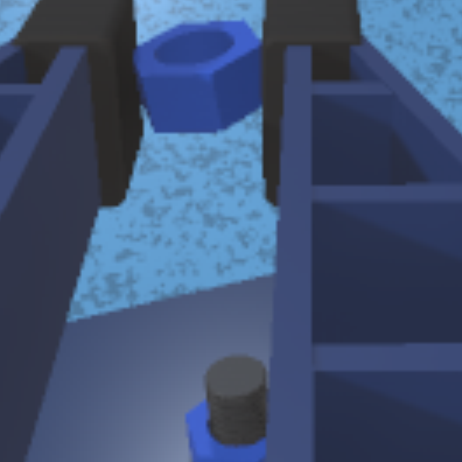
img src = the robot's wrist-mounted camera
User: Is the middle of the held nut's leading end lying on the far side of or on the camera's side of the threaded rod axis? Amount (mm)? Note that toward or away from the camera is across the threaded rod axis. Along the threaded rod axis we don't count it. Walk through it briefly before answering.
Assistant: Leading end at (206, 104), threaded rod at (235, 374)
Gap along the axis ≈ 39.5 mm
Pushed straight on, it lands at (235, 383)
Its miss has a component of 8.8 px towards the camera
Scale that way ≈ 5.65 px/mm
Offset = 8.8 / 5.65 = 1.6 mm
=> Camera's side, 1.6 mm
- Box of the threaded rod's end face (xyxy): [205, 353, 266, 397]
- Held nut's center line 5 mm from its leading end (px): (198, 62)
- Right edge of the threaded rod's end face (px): (266, 370)
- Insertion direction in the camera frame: [0.04, 0.89, 0.46]
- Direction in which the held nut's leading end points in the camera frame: [0.14, 0.89, 0.43]
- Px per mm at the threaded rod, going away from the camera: 5.6
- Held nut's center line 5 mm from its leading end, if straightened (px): (202, 62)
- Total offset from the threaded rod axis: 1.6 mm
